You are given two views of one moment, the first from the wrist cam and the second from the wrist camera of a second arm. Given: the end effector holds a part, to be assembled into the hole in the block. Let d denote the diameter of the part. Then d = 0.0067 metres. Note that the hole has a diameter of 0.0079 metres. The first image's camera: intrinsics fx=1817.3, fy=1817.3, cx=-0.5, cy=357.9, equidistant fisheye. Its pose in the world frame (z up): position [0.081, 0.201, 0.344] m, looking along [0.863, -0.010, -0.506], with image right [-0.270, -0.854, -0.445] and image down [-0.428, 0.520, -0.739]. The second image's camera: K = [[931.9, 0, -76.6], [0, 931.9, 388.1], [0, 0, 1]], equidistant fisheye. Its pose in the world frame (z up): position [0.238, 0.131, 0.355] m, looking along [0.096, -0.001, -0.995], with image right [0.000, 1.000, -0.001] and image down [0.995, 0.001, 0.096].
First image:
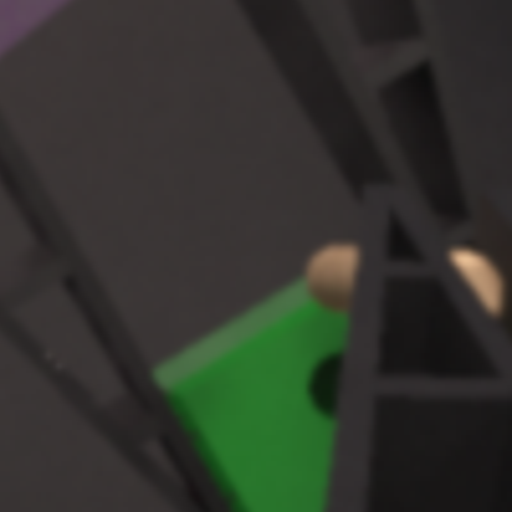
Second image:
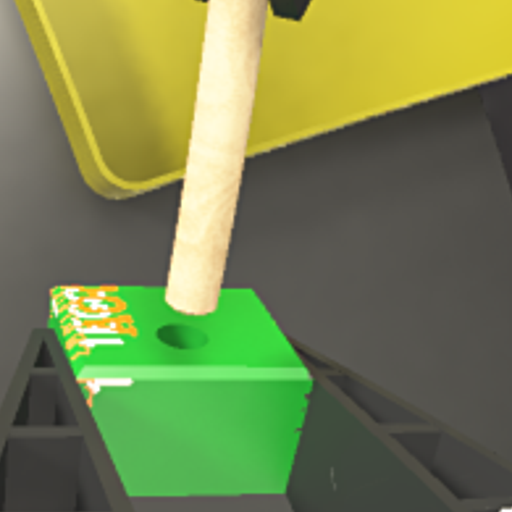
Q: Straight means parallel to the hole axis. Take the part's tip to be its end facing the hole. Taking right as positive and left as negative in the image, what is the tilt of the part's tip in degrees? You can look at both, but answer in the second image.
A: -2°
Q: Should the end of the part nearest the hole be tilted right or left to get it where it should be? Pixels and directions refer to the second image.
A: right
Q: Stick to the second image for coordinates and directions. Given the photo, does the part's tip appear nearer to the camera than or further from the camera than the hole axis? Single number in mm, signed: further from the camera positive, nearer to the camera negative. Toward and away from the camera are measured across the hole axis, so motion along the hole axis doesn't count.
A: -12.7
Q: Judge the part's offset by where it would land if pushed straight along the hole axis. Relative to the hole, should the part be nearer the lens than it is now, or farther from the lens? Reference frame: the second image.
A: Farther
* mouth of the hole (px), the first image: [341, 386]
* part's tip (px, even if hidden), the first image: [336, 279]
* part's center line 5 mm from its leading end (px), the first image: [345, 280]
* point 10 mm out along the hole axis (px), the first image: [363, 393]
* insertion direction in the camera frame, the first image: [-0.05, -0.06, 1.00]
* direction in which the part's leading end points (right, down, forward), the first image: [-0.01, -0.07, 1.00]
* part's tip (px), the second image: [190, 305]
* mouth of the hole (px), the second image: [182, 336]
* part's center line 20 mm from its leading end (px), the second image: [216, 157]
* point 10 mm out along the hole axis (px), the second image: [191, 273]
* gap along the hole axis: 11.0 mm
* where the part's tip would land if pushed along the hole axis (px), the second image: [179, 379]
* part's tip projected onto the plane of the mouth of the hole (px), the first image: [313, 277]
